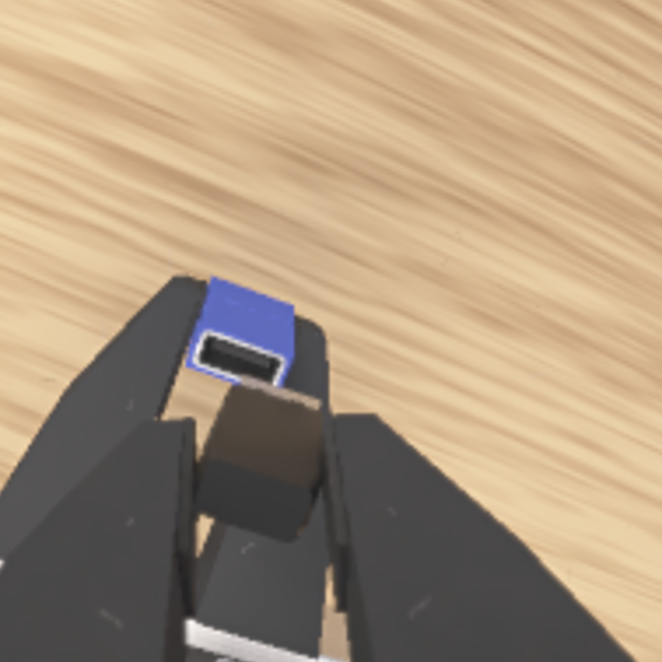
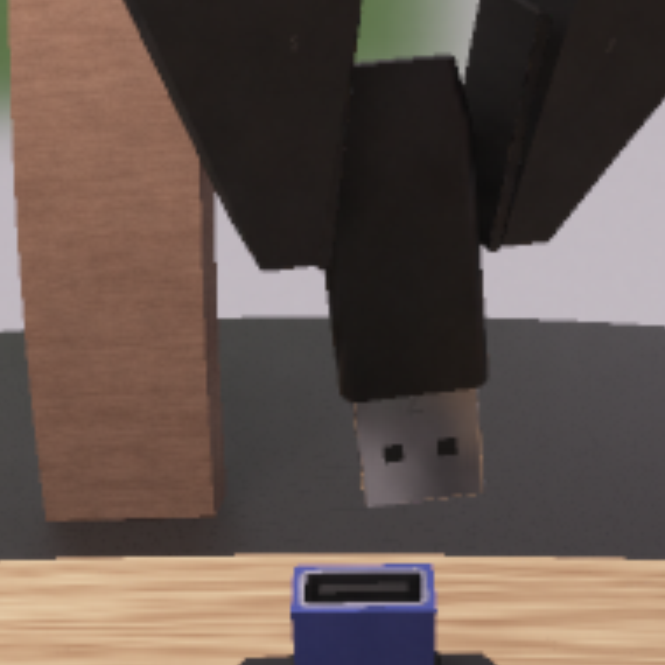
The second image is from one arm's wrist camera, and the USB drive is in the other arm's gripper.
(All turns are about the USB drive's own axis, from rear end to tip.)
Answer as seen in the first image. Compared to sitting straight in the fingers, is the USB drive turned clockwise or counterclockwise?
Clockwise
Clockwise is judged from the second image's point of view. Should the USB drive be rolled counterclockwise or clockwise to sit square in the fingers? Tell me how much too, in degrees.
Counterclockwise, 19°
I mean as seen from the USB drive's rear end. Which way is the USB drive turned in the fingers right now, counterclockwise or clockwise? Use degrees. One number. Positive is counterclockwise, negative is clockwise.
-19
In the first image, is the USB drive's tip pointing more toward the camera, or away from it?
Away
